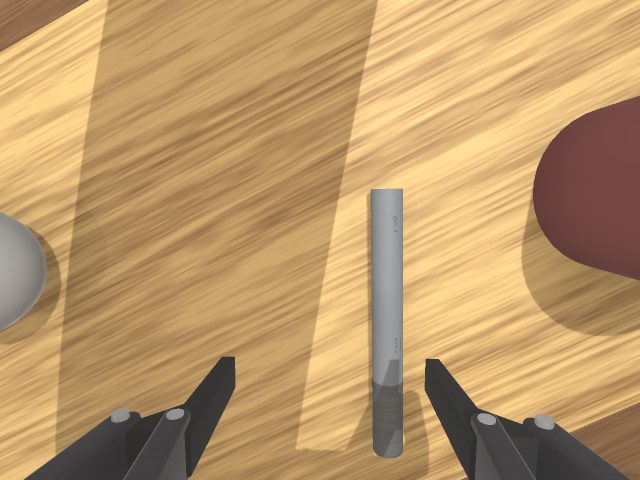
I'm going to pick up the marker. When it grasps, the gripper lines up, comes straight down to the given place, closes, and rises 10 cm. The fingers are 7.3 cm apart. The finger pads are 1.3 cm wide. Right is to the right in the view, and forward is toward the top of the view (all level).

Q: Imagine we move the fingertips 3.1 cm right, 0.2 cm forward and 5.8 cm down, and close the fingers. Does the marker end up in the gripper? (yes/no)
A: yes
